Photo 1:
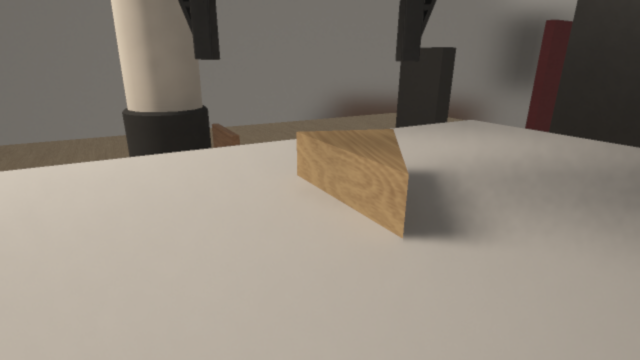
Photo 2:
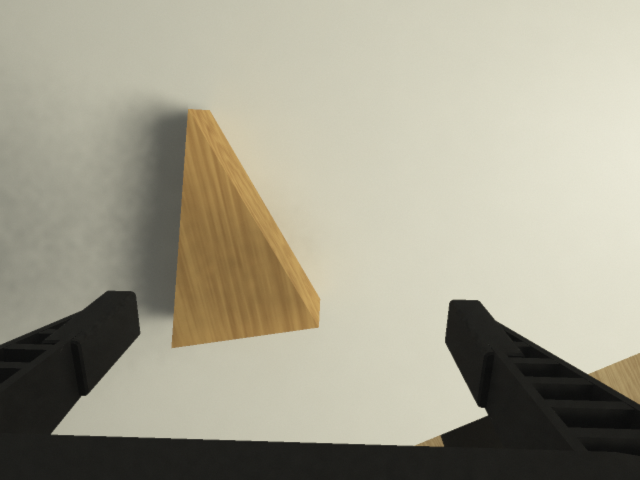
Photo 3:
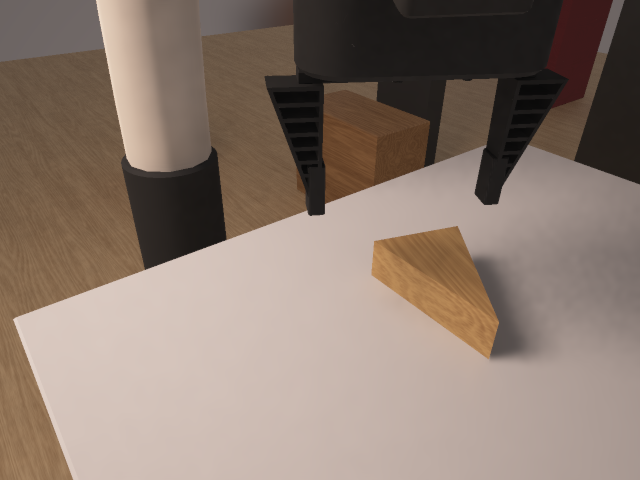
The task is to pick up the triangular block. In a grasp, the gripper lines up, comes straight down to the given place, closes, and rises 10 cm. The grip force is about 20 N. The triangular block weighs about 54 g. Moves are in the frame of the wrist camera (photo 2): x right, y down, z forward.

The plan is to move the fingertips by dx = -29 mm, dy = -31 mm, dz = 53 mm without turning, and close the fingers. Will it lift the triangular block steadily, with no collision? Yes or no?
Yes

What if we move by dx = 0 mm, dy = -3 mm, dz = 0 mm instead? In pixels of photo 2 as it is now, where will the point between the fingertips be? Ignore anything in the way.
(291, 308)

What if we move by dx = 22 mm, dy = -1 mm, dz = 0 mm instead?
(361, 314)

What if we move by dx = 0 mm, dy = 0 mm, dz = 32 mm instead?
(297, 301)

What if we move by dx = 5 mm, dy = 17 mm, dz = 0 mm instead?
(309, 374)

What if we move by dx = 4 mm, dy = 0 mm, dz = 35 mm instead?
(308, 300)

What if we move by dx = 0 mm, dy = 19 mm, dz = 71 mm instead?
(302, 328)

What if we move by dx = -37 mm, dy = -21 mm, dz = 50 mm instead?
(214, 247)
